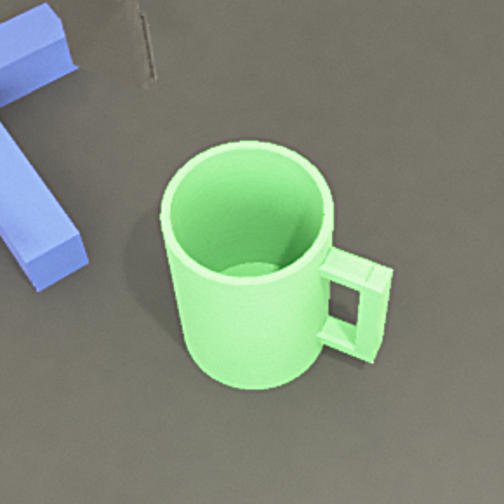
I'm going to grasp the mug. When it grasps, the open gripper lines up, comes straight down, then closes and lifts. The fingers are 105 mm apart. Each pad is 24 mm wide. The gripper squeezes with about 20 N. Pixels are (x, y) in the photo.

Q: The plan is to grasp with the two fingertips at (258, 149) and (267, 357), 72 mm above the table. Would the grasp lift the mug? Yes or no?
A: Yes
